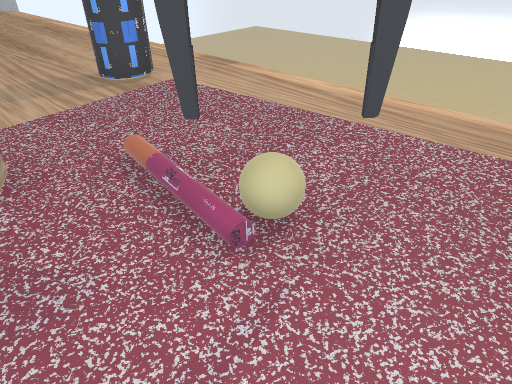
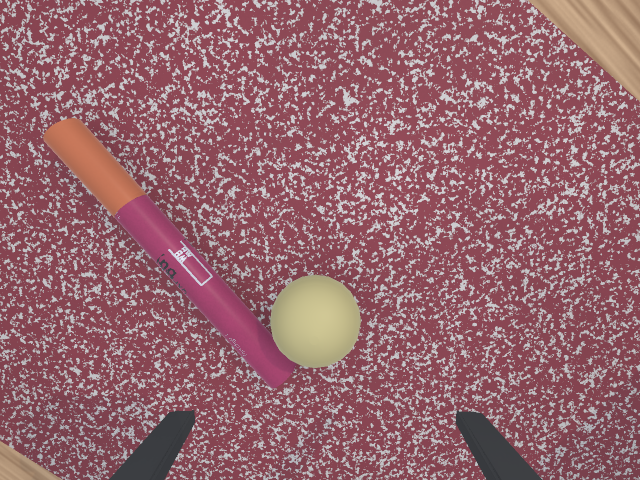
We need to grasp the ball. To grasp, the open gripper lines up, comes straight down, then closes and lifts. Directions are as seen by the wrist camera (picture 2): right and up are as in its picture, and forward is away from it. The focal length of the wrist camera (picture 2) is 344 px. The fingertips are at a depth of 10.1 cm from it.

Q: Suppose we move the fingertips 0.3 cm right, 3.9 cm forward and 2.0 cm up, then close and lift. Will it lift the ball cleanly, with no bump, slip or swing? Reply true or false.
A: true
